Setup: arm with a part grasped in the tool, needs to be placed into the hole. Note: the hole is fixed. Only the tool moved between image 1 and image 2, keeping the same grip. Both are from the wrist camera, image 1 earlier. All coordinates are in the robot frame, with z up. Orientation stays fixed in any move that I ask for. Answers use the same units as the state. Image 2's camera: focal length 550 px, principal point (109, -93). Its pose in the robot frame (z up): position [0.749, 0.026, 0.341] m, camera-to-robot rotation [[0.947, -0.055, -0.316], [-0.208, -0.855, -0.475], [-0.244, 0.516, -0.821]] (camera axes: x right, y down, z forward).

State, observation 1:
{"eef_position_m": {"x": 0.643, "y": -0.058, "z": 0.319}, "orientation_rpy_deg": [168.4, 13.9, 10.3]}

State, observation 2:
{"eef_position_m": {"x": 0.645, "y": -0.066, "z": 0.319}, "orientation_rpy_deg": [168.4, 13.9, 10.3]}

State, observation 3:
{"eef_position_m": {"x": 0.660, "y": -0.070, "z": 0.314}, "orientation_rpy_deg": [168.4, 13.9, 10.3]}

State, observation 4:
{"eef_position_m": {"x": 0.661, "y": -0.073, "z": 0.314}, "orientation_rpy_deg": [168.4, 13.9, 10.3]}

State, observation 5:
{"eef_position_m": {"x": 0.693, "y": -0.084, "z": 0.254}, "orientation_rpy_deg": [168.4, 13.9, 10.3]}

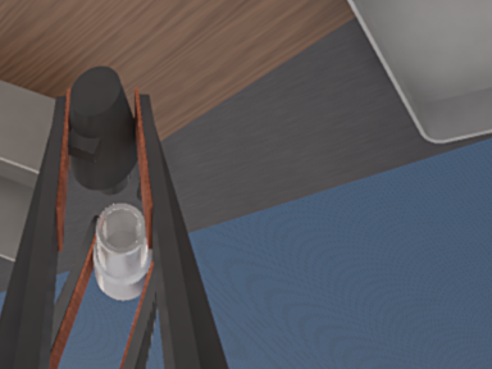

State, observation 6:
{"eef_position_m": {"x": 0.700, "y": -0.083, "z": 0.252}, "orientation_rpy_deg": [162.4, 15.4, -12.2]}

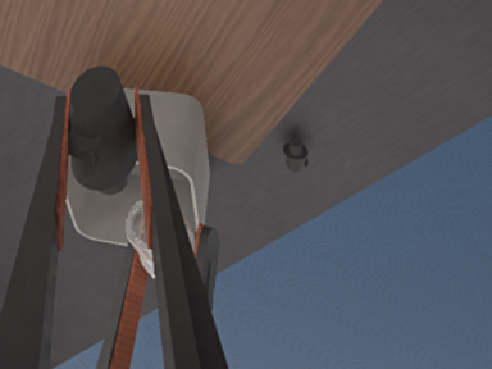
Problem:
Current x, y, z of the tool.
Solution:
{"x": 0.700, "y": -0.083, "z": 0.252}

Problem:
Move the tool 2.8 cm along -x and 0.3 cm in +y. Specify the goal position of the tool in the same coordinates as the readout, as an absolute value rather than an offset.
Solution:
{"x": 0.672, "y": -0.080, "z": 0.252}
